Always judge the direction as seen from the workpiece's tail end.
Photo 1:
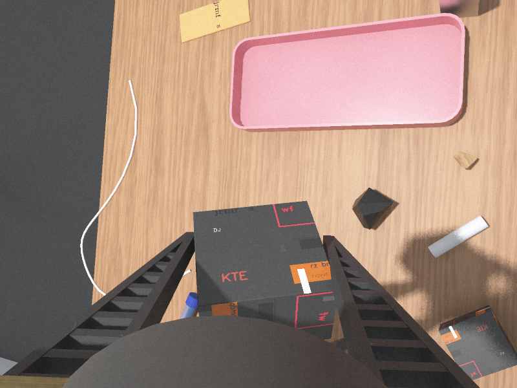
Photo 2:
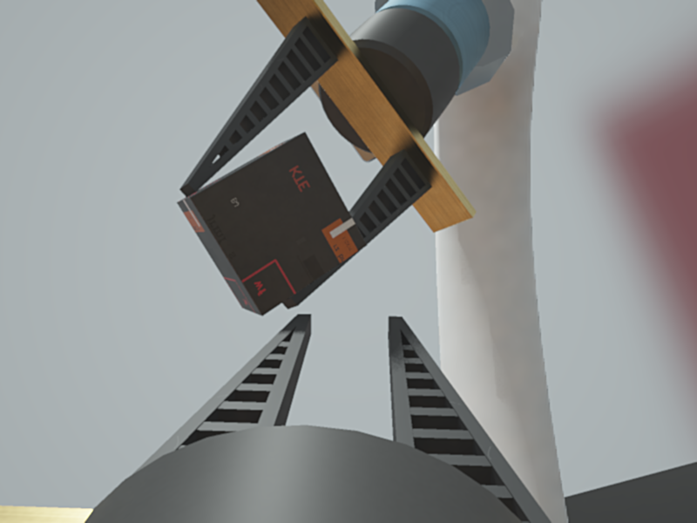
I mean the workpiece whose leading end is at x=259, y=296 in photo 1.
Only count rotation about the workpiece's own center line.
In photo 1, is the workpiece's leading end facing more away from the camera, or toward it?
Away

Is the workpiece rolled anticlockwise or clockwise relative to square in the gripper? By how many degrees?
11 deg anticlockwise
